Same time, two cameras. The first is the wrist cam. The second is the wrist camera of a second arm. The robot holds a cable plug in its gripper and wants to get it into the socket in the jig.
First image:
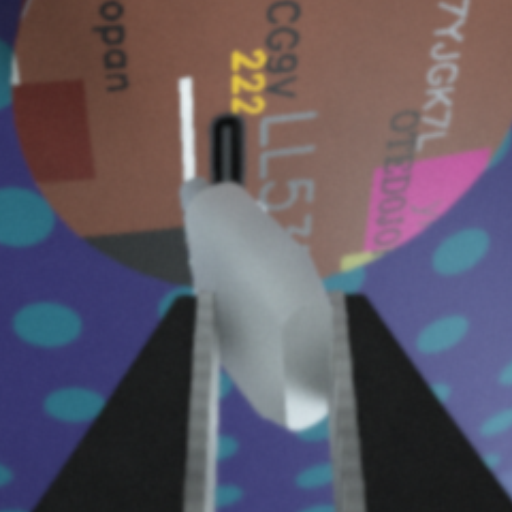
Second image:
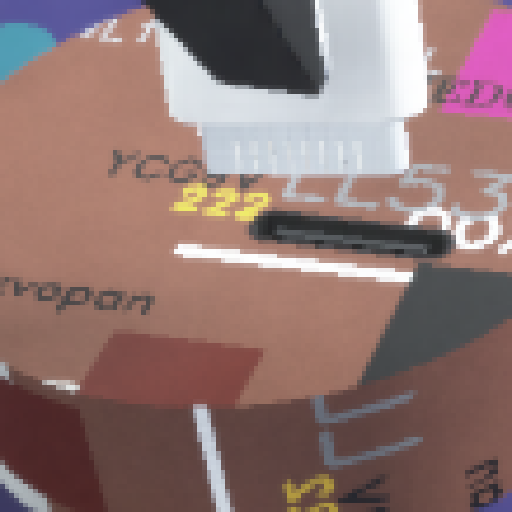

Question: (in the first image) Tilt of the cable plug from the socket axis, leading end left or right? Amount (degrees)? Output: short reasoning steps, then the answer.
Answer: Leading end at (200, 243)
20 mm back along its center line: (271, 328)
If it were straight, that would be at (228, 351)
The difference has a component of 47.9 px right
At about 8.15 px/mm, that's 47.9 / 8.15 = 5.9 mm
Its tail end leans asin(5.9 / 20) = 17° that way, so its leading end points left
Answer: 17° left
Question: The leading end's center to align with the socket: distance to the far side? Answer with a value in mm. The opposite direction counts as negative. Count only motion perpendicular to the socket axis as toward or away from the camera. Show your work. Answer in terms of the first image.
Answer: The first image: leading end at (200, 243), socket at (227, 177)
The second image: leading end at (307, 169), socket at (350, 235)
Let g be the gap along the axis, d the offset away from the first image's camera, and s the offset to the right in the first image
s ≈ -6.8 mm
In the first image it looks 8.0 mm out along the axis: 0.64 g + 0.76 d + 0.03 s = 8.0
In the second image it looks 8.0 mm out along the axis: 0.79 g - 0.16 d + 0.59 s = 8.0
Solving: g = 14.9 mm, d = -1.7 mm
Answer: 1.7
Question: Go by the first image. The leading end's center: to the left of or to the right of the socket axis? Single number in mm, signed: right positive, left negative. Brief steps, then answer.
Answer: Leading end at (200, 243), socket at (227, 177)
Gap along the axis ≈ 14.9 mm
Pushed straight in, it lands at (184, 180)
Its miss has a component of 42.5 px left
Scale that way ≈ 6.26 px/mm
Offset = 42.5 / 6.26 = 6.8 mm
Answer: -6.8
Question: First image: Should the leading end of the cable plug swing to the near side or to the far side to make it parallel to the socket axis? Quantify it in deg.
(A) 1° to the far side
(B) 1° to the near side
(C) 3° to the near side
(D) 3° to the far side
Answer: C
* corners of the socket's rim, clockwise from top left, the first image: (212, 118), (241, 115), (241, 229), (215, 232)
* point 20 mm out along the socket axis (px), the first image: (256, 263)
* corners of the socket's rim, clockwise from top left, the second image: (262, 212), (453, 234), (441, 258), (248, 235)
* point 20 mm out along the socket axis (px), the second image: (326, 95)
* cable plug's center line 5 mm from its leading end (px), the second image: (301, 126)
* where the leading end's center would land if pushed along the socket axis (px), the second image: (326, 272)
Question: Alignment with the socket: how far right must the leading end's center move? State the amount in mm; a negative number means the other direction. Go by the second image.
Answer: 3.5
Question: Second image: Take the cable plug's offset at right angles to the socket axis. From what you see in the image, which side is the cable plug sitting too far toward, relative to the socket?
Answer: The left
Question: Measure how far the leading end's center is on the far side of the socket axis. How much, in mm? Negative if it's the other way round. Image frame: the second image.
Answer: -6.1
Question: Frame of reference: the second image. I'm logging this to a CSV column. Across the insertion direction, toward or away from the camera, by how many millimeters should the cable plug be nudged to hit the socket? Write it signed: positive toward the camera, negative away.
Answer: -6.1
